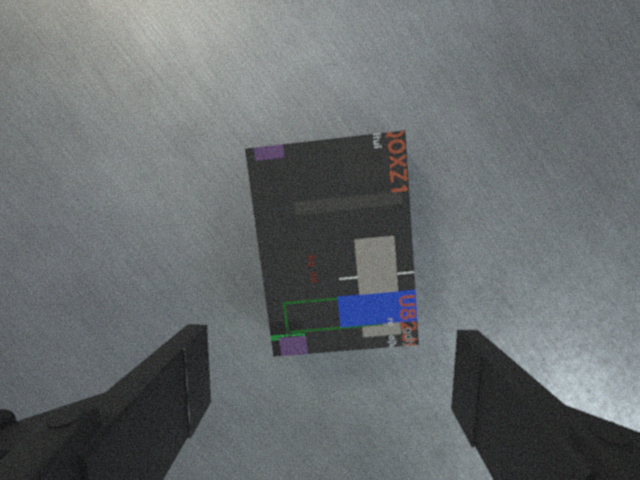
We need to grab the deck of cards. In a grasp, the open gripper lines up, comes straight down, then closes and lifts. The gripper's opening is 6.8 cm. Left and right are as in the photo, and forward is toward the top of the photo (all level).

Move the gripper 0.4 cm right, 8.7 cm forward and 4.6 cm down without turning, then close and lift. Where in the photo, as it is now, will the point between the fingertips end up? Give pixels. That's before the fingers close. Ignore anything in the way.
(342, 86)

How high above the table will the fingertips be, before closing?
0.7 cm

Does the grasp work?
No.
